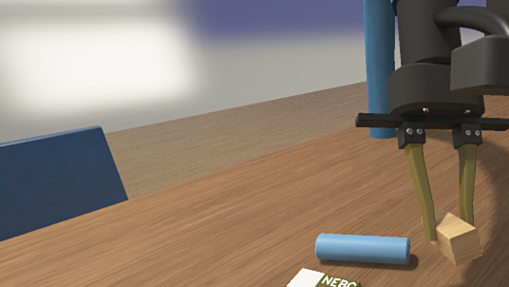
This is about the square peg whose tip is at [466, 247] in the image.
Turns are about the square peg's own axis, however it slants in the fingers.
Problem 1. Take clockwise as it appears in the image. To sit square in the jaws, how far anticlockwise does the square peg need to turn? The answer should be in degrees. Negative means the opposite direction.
-17

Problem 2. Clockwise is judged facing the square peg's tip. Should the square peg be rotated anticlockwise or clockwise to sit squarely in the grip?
clockwise

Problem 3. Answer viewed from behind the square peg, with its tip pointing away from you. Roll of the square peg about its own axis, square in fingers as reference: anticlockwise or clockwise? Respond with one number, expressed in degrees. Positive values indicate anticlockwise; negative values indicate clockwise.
-17

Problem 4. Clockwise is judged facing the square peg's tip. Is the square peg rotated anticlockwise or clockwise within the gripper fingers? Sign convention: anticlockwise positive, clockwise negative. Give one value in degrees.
17
